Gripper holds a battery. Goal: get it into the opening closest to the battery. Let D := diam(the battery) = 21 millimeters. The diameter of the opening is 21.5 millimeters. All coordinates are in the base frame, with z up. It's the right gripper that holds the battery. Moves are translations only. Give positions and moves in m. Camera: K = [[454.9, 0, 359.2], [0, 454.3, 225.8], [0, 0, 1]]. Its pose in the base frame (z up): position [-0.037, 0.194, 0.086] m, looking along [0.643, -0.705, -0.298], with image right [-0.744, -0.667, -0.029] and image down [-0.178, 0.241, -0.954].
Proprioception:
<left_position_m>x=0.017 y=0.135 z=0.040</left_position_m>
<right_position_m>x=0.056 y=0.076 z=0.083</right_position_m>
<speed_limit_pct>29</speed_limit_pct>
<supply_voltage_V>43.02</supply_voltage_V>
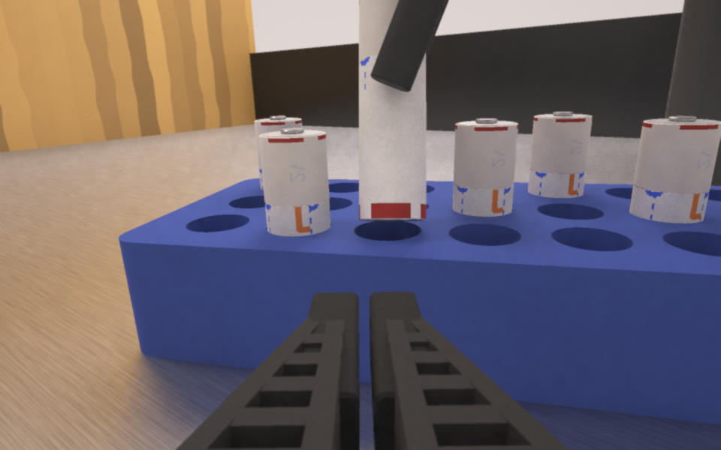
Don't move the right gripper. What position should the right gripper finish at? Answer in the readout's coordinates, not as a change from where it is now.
x=0.056 y=0.076 z=0.083

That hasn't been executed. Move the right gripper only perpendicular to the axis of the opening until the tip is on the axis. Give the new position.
x=0.058 y=0.075 z=0.083
